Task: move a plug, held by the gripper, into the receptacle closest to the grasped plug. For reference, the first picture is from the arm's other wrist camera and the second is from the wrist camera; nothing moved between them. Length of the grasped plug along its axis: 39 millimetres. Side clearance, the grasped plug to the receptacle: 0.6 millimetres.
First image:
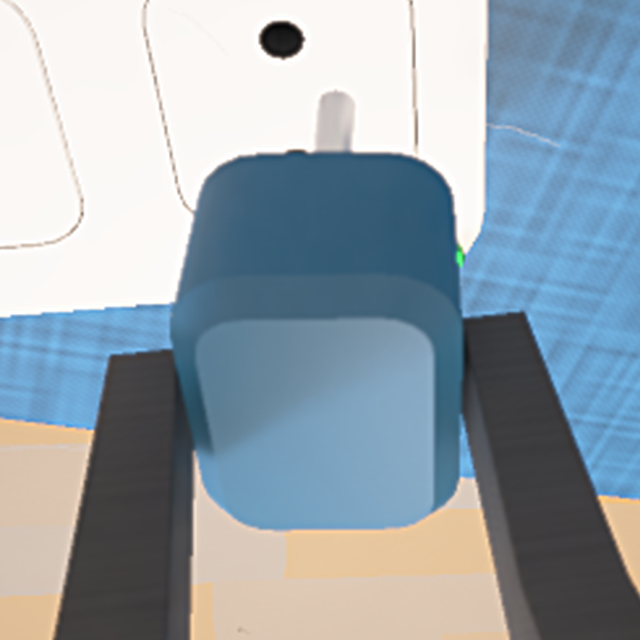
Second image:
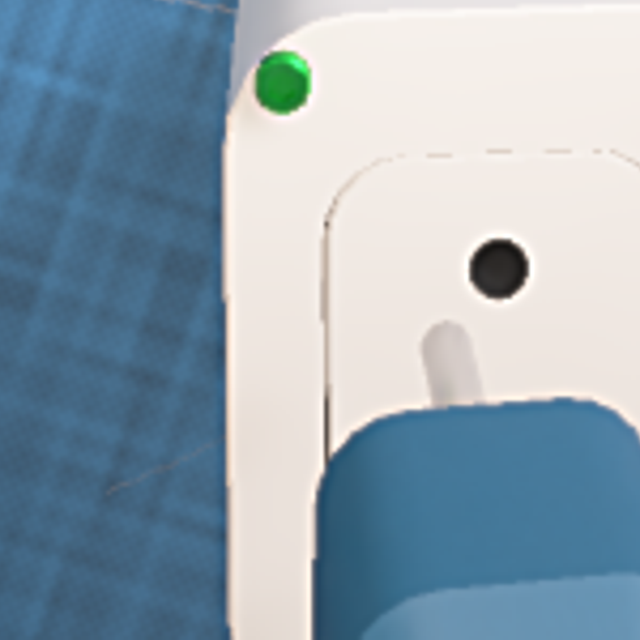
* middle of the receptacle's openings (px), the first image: x=289, y=105
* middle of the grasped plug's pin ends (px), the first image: x=341, y=170
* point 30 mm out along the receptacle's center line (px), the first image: x=290, y=269
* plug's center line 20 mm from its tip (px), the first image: x=332, y=289
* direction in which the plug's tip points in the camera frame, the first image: [-0.01, -0.64, 0.77]
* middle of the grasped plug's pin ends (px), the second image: x=444, y=459
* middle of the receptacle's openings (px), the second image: x=500, y=375
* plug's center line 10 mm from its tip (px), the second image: x=464, y=549
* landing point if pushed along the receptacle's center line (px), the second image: x=435, y=363
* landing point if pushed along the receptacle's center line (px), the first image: x=337, y=110

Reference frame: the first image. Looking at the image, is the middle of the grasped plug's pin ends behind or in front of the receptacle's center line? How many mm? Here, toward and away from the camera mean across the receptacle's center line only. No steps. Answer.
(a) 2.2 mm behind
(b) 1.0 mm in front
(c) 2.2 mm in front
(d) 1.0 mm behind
d

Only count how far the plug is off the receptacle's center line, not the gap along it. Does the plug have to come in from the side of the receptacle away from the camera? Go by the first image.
Yes

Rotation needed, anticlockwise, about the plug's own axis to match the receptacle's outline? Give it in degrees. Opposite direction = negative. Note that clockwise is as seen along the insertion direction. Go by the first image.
1

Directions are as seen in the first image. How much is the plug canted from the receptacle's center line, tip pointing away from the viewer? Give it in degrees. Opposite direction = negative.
0

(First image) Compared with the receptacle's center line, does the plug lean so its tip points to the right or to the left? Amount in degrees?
5° right

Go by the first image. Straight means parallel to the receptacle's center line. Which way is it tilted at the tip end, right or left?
right

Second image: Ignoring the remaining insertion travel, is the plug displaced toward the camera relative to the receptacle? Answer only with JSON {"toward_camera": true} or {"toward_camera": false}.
{"toward_camera": true}

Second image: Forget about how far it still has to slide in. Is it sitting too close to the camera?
Yes

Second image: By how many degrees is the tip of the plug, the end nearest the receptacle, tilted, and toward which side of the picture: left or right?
5° to the left

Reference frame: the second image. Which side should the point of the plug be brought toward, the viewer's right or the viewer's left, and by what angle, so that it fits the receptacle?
The viewer's right, 5°

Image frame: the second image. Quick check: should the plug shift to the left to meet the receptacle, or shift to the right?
It should shift to the right.

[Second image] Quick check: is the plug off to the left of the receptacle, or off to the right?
It's off to the left.
